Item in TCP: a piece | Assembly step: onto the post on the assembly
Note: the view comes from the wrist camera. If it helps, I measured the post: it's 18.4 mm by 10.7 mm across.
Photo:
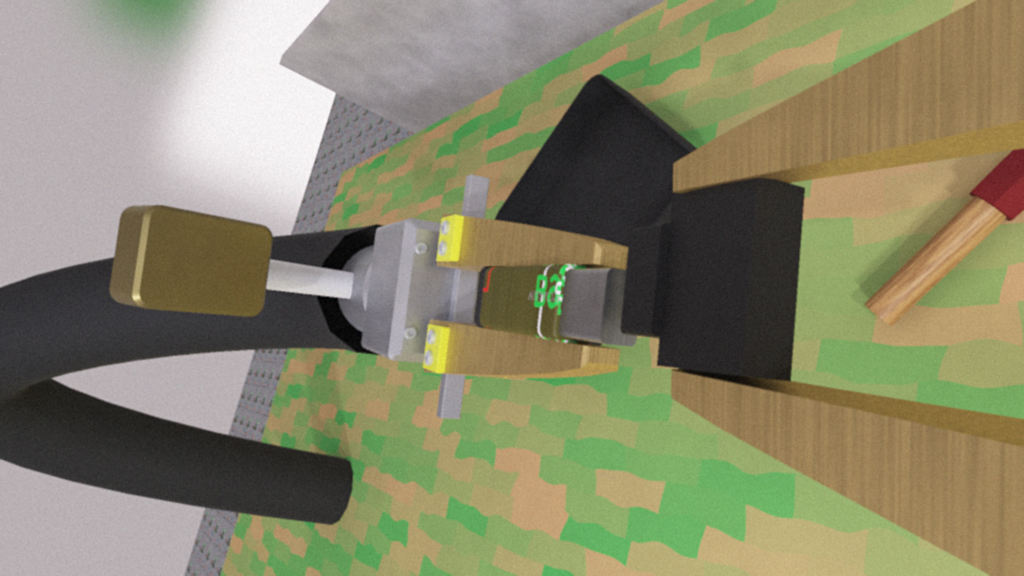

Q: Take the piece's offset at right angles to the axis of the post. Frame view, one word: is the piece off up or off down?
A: up
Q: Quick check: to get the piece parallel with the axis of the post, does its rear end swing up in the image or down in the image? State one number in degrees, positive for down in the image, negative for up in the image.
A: 3
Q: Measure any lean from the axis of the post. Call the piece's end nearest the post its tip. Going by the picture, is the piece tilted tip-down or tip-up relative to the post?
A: tip-down
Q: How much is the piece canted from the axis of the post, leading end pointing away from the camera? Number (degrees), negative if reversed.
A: 0
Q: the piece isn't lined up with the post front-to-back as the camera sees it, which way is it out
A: back, away from the camera
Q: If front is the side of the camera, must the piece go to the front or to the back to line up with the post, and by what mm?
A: To the front, 0.6 mm.
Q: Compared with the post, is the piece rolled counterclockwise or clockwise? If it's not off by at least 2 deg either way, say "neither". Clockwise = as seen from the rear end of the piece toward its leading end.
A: neither
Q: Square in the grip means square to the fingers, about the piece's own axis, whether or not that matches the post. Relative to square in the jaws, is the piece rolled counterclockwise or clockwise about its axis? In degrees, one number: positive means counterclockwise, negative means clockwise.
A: -8
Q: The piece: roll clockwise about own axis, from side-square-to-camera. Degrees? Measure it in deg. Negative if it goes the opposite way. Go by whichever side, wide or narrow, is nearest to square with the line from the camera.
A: 11
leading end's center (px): (653, 285)
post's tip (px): (622, 307)
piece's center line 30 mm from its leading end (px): (751, 279)
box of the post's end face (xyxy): [599, 267, 644, 347]
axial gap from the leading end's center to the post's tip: 11.1 mm
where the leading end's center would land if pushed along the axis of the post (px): (625, 285)
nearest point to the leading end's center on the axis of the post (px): (649, 309)
